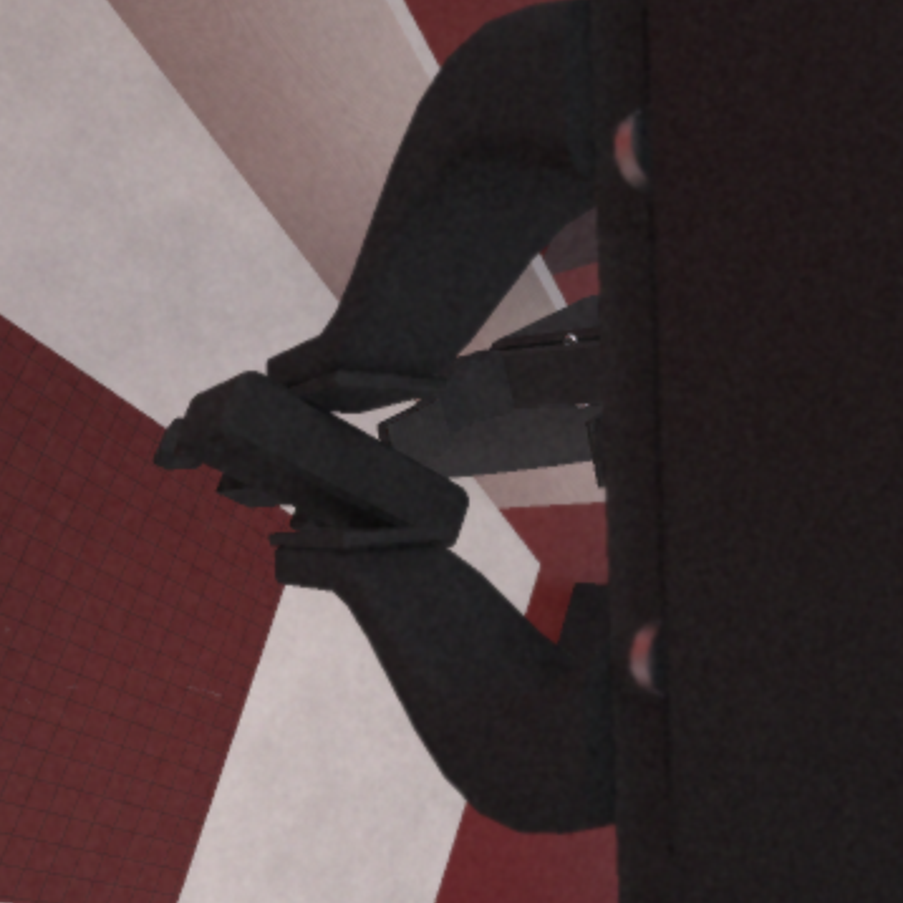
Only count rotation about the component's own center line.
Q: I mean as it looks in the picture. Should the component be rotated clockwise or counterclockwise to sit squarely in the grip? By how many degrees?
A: 26° counterclockwise
